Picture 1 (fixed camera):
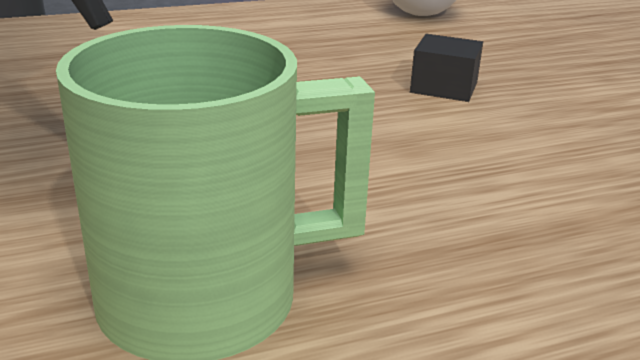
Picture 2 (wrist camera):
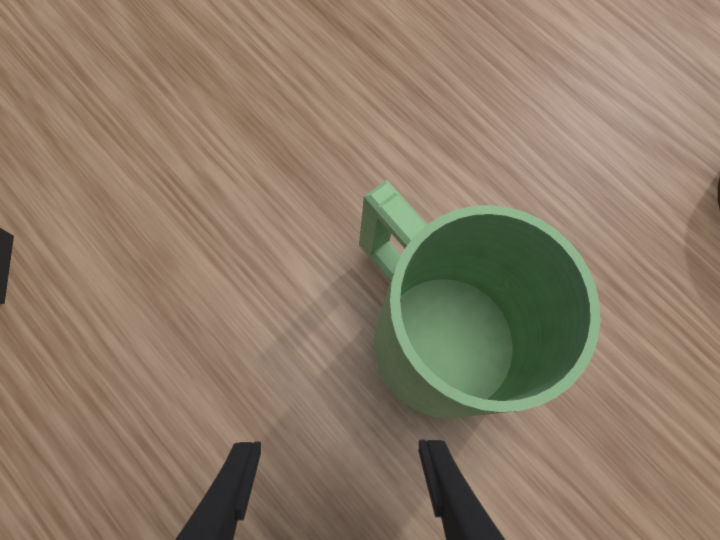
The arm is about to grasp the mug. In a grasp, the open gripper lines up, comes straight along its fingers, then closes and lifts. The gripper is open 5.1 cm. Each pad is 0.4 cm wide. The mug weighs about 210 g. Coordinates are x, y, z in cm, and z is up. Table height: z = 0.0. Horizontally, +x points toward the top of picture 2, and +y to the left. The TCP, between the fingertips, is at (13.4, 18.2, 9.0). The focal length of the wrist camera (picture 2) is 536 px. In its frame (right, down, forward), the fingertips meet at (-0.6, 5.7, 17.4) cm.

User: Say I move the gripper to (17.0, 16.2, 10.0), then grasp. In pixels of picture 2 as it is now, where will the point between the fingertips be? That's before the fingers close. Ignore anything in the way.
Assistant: (403, 330)

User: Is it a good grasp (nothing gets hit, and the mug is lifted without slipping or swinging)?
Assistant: No.

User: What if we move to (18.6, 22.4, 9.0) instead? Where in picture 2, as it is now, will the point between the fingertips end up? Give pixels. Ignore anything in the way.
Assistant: (221, 290)

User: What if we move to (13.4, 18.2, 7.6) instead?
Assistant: (340, 444)

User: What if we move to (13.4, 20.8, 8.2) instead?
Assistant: (265, 445)

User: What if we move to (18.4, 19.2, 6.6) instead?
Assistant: (317, 311)

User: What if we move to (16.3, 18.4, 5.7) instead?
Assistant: (336, 366)

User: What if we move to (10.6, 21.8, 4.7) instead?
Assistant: (247, 521)

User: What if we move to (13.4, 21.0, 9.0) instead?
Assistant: (256, 446)
